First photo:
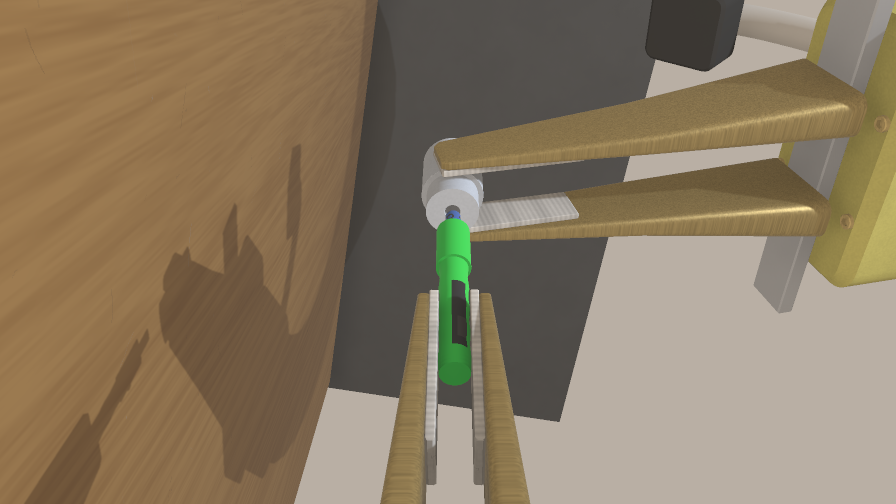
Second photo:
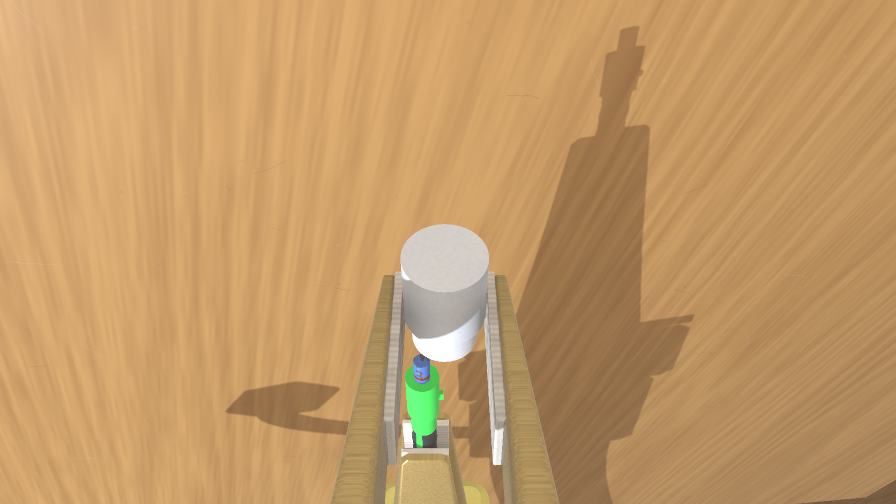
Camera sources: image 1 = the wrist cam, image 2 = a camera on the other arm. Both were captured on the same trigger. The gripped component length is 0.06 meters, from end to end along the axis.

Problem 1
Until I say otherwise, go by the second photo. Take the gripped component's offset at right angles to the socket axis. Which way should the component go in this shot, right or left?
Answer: It should go right.
